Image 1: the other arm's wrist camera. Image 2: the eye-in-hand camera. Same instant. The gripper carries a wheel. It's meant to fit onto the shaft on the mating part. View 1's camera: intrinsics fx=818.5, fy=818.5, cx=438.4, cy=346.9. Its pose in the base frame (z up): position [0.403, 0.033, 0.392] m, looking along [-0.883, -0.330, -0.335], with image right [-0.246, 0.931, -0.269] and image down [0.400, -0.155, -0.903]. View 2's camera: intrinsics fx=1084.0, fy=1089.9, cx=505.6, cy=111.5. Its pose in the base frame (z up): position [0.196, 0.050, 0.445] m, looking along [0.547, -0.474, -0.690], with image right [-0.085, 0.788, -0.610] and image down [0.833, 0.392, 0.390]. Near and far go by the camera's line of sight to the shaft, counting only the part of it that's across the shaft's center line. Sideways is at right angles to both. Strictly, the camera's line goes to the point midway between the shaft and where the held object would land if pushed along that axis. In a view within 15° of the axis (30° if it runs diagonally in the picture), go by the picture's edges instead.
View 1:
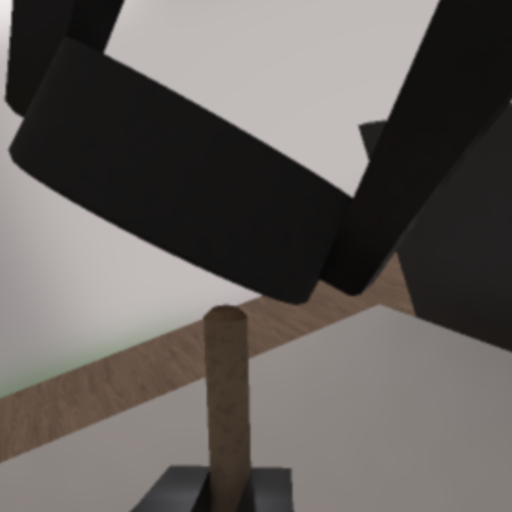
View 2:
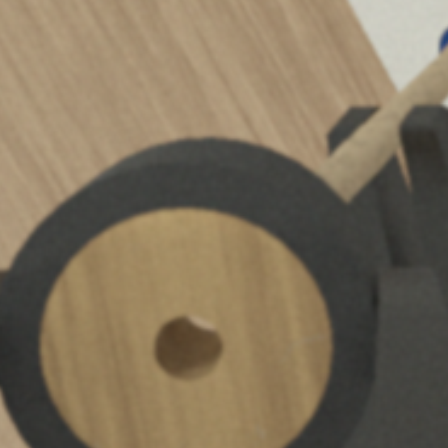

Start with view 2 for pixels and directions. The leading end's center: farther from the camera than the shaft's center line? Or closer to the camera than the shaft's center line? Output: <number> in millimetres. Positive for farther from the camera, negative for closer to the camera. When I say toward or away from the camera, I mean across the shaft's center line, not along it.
8.9
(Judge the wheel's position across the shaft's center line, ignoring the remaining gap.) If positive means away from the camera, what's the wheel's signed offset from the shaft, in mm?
+8.9 mm
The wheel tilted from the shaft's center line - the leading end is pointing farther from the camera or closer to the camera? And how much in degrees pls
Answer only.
Farther, 29°
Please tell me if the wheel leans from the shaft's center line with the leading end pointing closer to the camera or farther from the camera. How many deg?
Farther, 29°
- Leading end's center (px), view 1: (166, 233)
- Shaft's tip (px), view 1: (225, 308)
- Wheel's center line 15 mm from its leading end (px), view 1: (213, 142)
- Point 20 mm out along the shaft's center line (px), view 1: (221, 180)
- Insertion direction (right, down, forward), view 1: [-0.05, 0.94, 0.32]
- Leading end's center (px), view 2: (213, 300)
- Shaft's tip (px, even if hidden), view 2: (295, 221)
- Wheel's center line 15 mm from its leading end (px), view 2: (191, 340)
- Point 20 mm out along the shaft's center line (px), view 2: (216, 299)
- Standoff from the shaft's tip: 12.6 mm
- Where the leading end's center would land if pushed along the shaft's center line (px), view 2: (261, 252)
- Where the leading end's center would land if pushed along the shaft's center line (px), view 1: (170, 316)
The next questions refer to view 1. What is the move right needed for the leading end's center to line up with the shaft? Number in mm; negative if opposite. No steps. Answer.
8.1
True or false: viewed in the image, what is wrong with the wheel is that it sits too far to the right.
False
